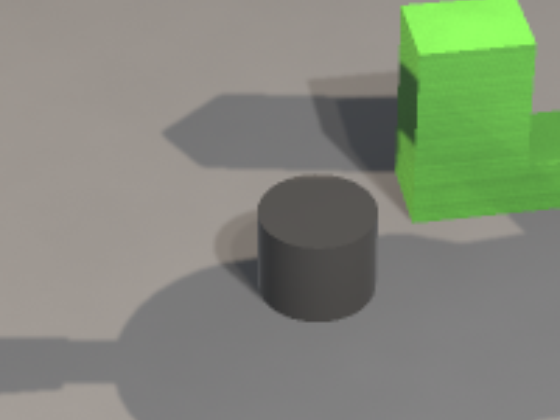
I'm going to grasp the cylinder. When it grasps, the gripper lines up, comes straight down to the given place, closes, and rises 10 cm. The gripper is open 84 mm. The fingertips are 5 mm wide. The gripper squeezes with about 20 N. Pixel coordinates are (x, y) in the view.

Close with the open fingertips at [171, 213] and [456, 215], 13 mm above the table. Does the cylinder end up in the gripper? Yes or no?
No
